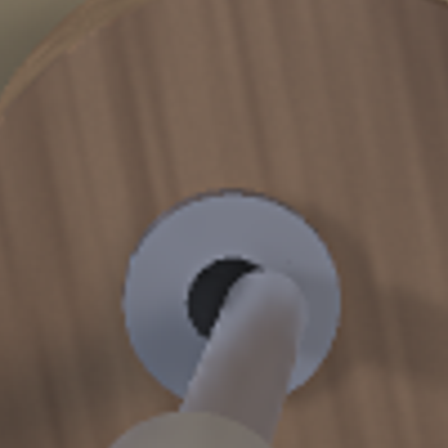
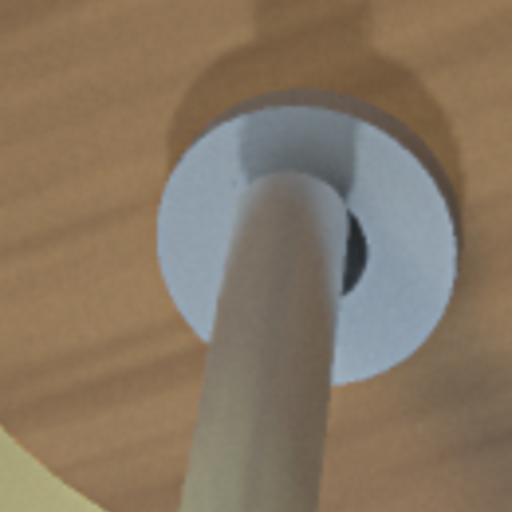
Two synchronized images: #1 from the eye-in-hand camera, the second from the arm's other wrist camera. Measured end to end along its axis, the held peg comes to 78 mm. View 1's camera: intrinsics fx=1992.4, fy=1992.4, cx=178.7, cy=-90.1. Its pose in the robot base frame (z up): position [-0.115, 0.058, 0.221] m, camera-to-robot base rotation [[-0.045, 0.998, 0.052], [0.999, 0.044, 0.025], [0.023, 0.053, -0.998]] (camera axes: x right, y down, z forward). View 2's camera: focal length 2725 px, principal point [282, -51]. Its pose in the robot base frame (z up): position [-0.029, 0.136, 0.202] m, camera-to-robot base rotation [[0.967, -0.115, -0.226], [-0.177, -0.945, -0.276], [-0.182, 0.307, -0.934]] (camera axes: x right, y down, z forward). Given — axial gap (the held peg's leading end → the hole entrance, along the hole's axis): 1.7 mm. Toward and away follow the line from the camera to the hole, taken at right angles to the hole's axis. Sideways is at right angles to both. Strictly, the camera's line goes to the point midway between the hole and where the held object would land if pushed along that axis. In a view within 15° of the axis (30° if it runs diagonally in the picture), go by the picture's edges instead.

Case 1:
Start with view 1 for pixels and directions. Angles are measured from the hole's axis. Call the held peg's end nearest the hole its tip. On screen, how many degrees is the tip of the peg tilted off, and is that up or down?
4°, up
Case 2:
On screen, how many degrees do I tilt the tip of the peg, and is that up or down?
4°, down
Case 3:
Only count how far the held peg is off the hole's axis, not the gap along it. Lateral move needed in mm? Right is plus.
-3.0 mm
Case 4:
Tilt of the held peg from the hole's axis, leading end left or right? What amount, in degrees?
10 degrees right
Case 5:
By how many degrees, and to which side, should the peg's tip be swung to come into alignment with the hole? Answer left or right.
10 degrees, left
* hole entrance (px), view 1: [232, 302]
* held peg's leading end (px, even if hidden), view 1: [267, 308]
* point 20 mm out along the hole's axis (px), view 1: [244, 364]
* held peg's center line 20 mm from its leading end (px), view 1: [239, 386]
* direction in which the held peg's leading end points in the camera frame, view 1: [0.15, -0.12, 0.98]
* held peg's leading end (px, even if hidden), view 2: [291, 215]
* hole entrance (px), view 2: [304, 248]
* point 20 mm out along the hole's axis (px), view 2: [244, 390]
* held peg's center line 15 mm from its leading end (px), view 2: [271, 353]
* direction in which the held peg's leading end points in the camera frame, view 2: [0.08, -0.46, 0.89]
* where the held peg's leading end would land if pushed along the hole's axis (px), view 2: [296, 205]
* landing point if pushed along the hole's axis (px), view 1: [265, 303]
